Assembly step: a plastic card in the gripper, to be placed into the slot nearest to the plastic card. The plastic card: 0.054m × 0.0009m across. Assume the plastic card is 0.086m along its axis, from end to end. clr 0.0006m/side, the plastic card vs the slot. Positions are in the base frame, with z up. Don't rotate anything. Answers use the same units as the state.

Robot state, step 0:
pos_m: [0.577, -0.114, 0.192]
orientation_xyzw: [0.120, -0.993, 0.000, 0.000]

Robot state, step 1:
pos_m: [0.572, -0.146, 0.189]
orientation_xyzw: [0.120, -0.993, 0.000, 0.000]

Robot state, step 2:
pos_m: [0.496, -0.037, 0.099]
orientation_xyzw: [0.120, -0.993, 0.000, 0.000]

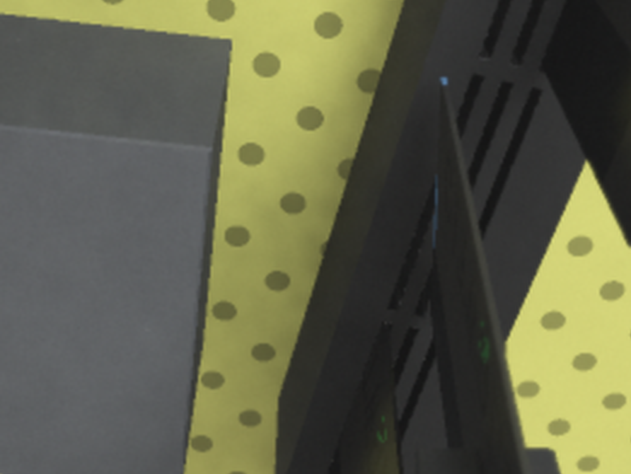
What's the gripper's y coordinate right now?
-0.037 m
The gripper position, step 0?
[0.577, -0.114, 0.192]
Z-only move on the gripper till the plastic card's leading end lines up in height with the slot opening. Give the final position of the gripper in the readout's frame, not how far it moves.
[0.496, -0.037, 0.096]
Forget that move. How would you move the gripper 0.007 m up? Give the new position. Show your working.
Now at [0.496, -0.037, 0.099]
Move by [0.000, 0.000, 0.007]
x: 0.496 + 0.000 = 0.496
y: -0.037 + 0.000 = -0.037
z: 0.099 + 0.007 = 0.106
=> [0.496, -0.037, 0.106]
